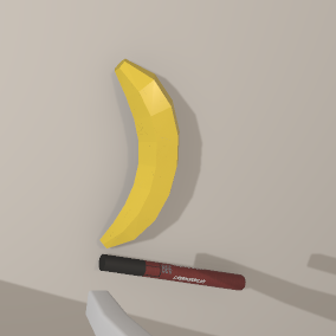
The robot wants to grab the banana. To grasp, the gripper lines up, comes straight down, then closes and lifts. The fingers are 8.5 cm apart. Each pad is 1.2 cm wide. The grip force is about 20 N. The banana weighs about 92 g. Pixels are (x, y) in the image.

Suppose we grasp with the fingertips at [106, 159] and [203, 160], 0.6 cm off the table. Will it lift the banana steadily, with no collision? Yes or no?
Yes
